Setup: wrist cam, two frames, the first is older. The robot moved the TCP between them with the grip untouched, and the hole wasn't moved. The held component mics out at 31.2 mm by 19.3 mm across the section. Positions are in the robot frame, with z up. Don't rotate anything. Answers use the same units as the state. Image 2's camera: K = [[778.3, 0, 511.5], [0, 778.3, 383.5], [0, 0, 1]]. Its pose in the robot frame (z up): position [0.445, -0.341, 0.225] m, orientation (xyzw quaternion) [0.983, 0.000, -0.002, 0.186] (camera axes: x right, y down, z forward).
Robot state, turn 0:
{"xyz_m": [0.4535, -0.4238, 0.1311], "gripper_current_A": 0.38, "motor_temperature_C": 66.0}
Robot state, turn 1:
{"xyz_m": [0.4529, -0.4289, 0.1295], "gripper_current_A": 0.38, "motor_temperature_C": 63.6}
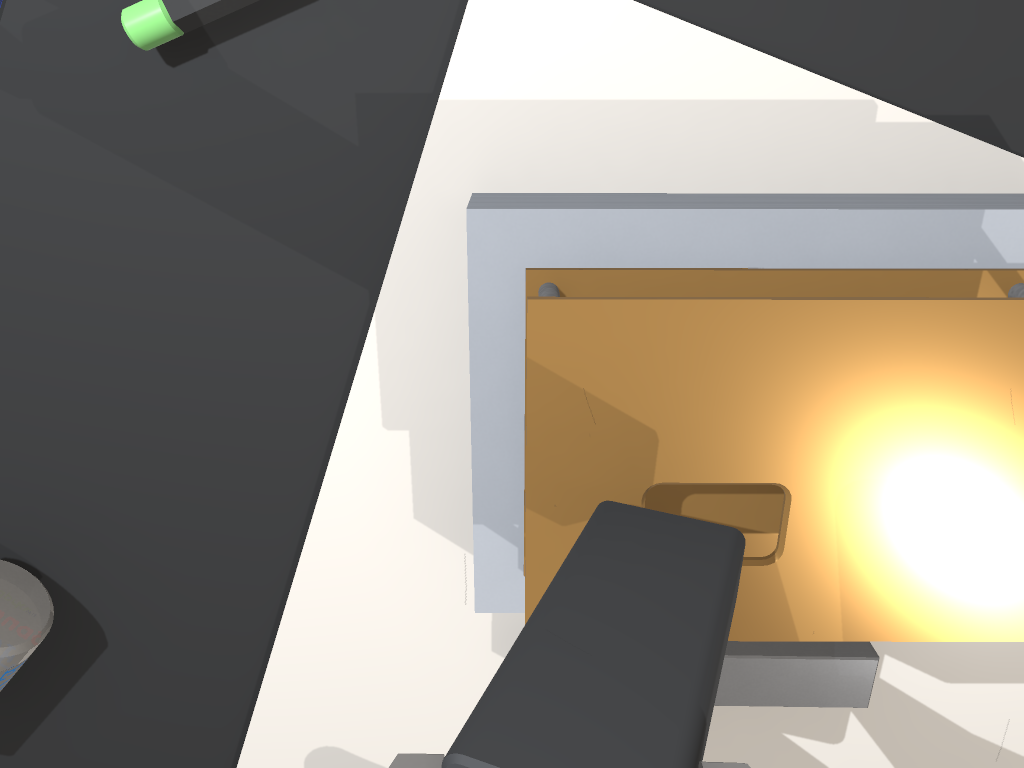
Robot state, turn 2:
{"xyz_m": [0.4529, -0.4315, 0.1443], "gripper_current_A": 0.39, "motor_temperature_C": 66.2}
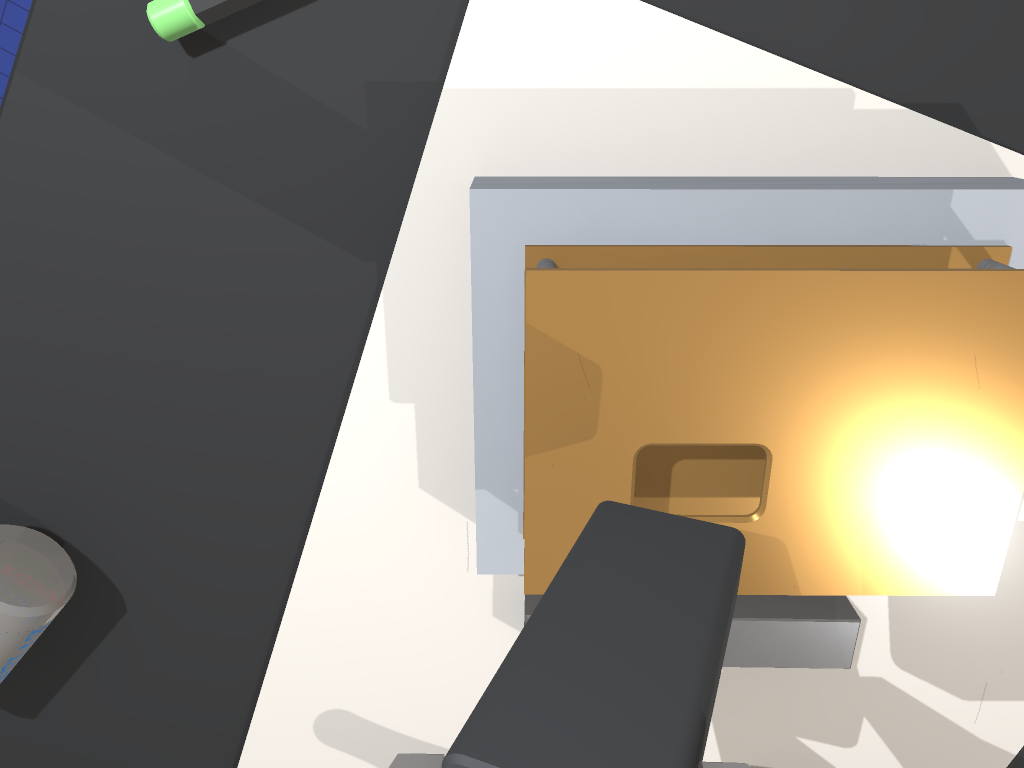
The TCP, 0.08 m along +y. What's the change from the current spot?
[0.0000, 0.0800, 0.0000]

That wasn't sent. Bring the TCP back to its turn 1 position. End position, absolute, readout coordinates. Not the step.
[0.4529, -0.4289, 0.1295]
